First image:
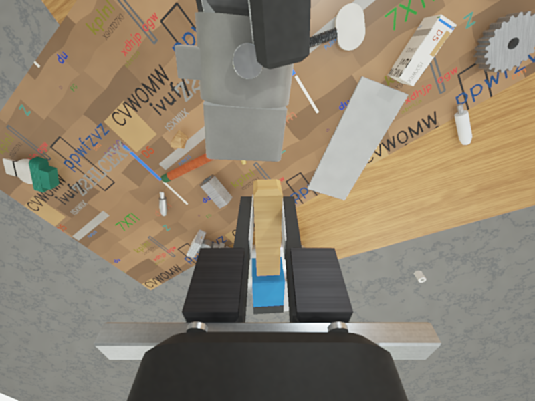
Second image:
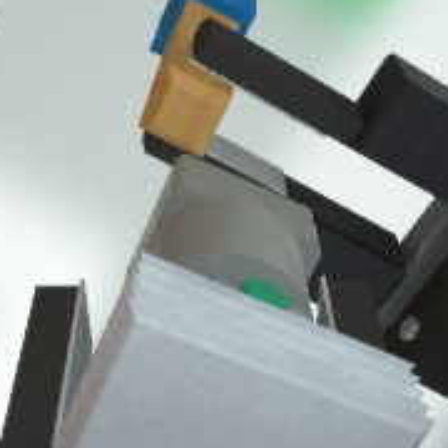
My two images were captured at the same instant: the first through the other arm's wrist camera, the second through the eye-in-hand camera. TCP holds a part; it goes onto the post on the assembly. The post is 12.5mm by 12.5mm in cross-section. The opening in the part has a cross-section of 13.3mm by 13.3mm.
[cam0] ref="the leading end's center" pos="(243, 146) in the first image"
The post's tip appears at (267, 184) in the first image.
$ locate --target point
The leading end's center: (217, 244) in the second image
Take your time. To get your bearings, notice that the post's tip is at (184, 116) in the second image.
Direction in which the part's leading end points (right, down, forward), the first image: [-0.09, 0.83, 0.55]

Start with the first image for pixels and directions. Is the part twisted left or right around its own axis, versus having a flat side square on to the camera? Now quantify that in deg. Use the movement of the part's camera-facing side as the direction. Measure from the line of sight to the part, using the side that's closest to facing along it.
Right, 1.6°

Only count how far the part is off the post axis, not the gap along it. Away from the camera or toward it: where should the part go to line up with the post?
Away from it

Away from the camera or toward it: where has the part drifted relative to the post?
Toward it
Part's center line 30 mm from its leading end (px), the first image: (247, 43)
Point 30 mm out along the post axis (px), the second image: (169, 184)
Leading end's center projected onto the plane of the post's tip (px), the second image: (222, 187)
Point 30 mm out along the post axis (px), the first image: (267, 114)

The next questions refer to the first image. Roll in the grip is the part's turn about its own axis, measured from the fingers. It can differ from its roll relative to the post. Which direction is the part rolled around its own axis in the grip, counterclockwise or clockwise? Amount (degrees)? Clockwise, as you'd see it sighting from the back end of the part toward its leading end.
Clockwise, 24.6°

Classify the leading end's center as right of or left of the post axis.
Left

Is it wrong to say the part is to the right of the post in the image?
Yes
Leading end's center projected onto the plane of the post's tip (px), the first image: (247, 200)
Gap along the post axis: 22.6 mm
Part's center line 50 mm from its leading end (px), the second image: (214, 416)
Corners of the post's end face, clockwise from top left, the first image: (257, 179), (276, 179), (277, 189), (257, 189)
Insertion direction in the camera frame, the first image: [0.00, 0.82, 0.57]

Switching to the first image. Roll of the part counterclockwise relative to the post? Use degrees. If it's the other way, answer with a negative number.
+2.3

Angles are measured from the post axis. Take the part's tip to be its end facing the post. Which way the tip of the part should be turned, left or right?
It should be turned to the right.

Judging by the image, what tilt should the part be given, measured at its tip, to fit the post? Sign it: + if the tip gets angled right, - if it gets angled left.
5.2°
